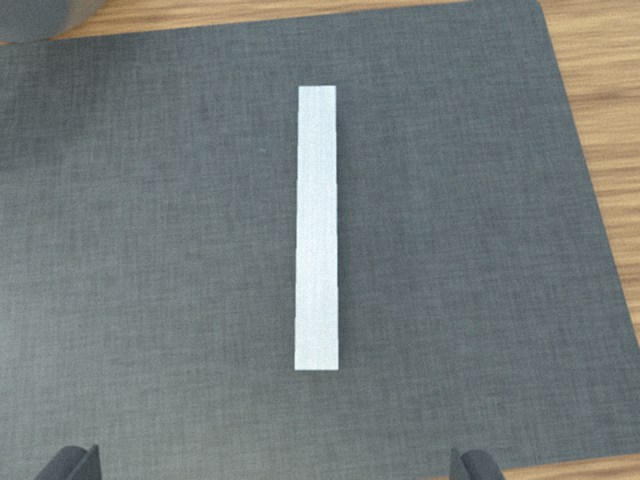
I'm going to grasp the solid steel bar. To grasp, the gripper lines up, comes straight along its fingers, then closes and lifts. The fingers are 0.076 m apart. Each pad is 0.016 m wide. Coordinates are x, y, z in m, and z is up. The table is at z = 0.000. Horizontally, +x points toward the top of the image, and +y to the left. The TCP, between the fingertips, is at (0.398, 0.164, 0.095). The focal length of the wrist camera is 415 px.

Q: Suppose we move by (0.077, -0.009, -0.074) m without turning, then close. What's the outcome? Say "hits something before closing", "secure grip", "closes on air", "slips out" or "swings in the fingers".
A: secure grip

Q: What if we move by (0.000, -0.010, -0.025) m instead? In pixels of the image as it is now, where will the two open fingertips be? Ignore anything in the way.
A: (186, 447) and (459, 450)

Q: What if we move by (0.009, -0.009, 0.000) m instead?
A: (148, 429) and (486, 432)

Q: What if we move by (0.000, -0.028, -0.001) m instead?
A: (230, 474) and (573, 477)
